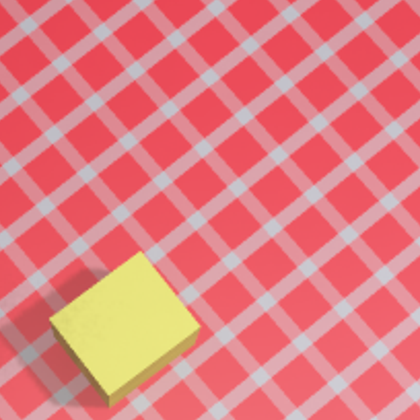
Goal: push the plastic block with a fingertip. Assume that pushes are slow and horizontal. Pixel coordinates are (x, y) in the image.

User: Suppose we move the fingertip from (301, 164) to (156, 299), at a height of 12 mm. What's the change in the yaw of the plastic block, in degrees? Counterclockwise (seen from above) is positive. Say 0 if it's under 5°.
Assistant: 0
